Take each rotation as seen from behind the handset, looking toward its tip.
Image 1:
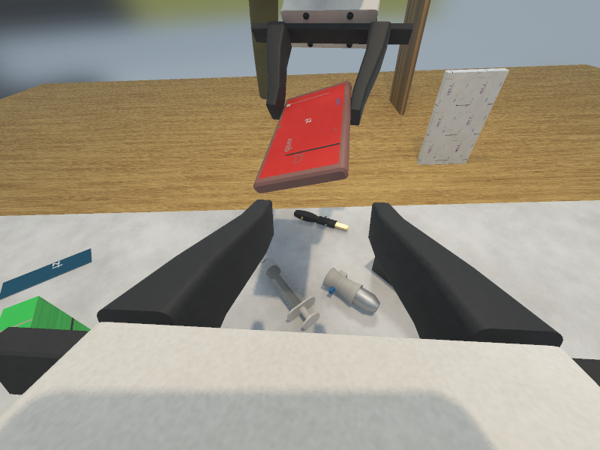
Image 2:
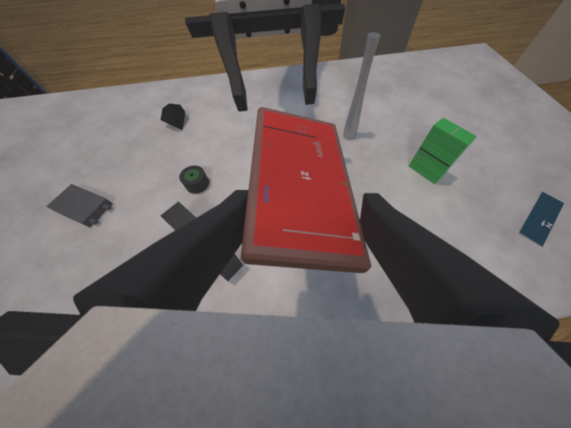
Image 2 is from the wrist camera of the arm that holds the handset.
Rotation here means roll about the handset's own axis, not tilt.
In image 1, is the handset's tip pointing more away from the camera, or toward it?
Toward
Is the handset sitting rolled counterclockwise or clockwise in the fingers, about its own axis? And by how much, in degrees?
Clockwise, 17°
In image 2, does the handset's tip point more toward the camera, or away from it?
Away
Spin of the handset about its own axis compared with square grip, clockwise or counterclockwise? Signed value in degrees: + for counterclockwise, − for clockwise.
-17
